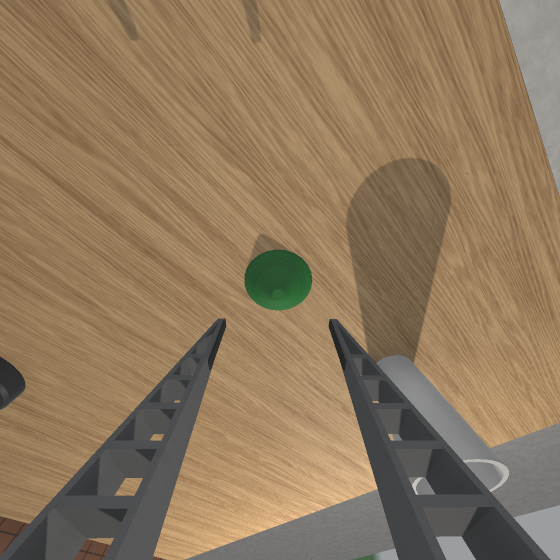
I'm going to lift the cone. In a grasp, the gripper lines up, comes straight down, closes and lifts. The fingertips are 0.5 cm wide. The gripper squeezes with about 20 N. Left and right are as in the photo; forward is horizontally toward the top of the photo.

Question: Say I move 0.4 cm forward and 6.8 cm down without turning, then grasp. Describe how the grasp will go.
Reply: It slips out as the fingers close.

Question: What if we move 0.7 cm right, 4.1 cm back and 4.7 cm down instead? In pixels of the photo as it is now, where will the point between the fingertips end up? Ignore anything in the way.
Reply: [286, 326]
